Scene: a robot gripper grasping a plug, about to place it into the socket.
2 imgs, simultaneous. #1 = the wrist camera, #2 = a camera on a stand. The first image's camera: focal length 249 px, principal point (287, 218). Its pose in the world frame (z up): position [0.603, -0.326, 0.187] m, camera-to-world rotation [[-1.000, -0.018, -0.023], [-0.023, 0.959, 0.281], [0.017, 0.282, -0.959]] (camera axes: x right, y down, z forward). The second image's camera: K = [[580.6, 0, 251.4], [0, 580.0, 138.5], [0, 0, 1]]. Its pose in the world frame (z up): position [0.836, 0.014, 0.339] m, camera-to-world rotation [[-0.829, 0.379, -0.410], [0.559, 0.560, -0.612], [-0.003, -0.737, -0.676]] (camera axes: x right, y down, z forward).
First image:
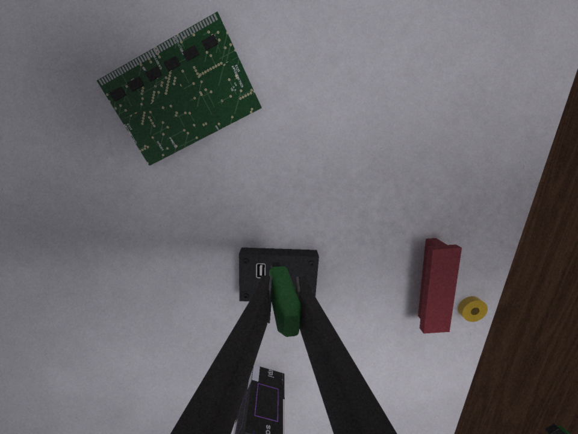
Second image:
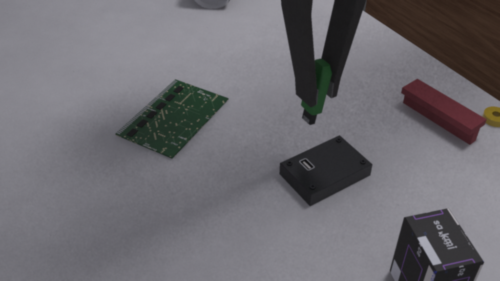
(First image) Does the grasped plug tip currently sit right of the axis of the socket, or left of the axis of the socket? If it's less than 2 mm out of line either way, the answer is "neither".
right
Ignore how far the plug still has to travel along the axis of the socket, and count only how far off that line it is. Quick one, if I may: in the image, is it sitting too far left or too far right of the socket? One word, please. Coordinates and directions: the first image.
right
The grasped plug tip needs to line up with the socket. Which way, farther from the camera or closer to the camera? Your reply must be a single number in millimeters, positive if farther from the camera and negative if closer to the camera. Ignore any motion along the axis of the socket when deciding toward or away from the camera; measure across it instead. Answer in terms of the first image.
17.3
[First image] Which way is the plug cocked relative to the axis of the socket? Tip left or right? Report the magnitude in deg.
left, 10°
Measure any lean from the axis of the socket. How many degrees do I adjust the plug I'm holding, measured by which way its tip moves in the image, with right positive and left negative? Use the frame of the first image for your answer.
10°
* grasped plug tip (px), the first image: (275, 269)
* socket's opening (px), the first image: (260, 270)
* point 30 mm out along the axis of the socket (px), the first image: (256, 292)
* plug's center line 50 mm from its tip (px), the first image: (290, 321)
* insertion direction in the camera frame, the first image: [-0.02, -0.28, 0.96]
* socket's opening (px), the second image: (306, 164)
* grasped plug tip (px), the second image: (308, 120)
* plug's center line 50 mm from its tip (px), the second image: (321, 66)
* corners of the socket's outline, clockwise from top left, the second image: (299, 161), (305, 158), (314, 167), (308, 170)
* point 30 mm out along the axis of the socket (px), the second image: (309, 136)
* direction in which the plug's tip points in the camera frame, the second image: [-0.14, 0.79, 0.60]
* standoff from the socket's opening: 28.2 mm
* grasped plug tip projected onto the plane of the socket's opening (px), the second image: (306, 147)
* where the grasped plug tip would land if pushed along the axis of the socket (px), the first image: (276, 251)
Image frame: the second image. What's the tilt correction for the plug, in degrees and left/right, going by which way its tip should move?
7° right
